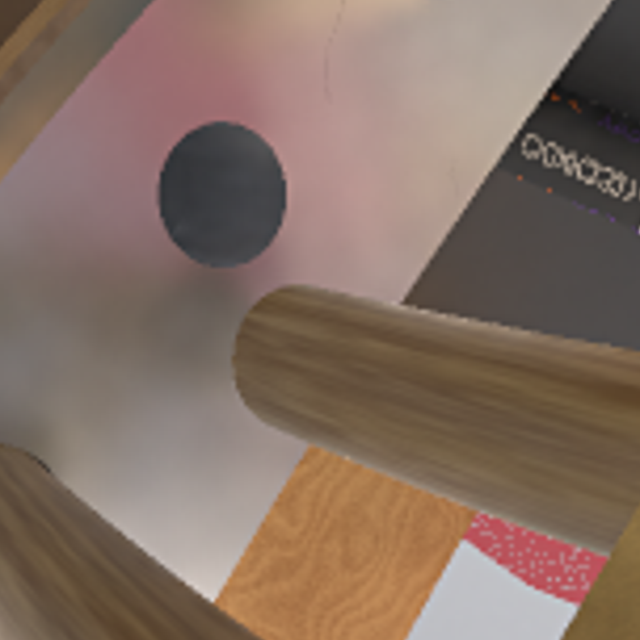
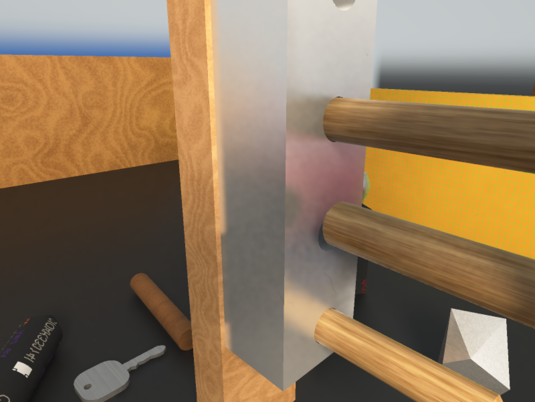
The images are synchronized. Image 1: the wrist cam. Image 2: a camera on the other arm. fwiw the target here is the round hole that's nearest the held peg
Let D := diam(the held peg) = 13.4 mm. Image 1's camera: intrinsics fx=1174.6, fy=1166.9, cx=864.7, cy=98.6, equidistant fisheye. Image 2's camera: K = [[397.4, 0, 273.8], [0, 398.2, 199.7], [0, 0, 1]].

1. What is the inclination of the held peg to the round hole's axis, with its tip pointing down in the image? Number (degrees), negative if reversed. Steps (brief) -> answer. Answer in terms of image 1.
Tip at (289, 355)
30 mm back along its center line: (491, 418)
If it were straight, that would be at (480, 408)
The difference has a component of 8.8 px down in the image
At about 13.82 px/mm, that's 8.8 / 13.82 = 0.6 mm
Its tail end leans asin(0.6 / 30) = 1° that way, so its tip points up in the image
So: -1

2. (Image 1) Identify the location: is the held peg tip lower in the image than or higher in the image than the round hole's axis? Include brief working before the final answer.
Tip at (289, 355), round hole at (223, 195)
Gap along the axis ≈ 9.0 mm
Pushed straight in, it lands at (248, 343)
Its miss has a component of 141.5 px down in the image
Scale that way ≈ 10.4 px/mm
Offset = 141.5 / 10.4 = 13.6 mm
So: Lower

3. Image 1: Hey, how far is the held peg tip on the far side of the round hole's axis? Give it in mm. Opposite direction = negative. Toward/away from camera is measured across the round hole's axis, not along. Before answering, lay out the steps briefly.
Image 1: tip at (289, 355), round hole at (223, 195)
Image 2: tip at (333, 221), round hole at (331, 231)
Let g be the gap along the axis, d the offset away from image 1's camera, and s the offset downward in image 1
s ≈ 13.6 mm
In image 1 it looks 6.4 mm out along the axis: 0.4 g + 0.91 d - 0.13 s = 6.4
In image 2 it looks -0.3 mm out along the axis: 0.84 g - 0.3 d - 0.46 s = -0.3
Solving: g = 8.9 mm, d = 5.1 mm
So: 5.1

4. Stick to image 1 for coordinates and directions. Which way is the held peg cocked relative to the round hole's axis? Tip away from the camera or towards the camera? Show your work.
If it were straight, the held peg would be seen about 28° from end-on
It's seen about 30° from end-on
Its tail end leans 30 - 28 = 2° away from the camera, so its tip points towards the camera
So: Towards
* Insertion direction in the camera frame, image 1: [-0.82, 0.04, 0.58]
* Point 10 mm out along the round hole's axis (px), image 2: (355, 240)
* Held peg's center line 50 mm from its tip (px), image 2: (516, 287)
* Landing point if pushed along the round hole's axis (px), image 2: (310, 214)

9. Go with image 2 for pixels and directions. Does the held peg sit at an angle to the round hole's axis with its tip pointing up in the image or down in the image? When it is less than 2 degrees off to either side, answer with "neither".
neither

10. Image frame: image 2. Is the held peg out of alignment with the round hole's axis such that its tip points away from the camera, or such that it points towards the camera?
Away
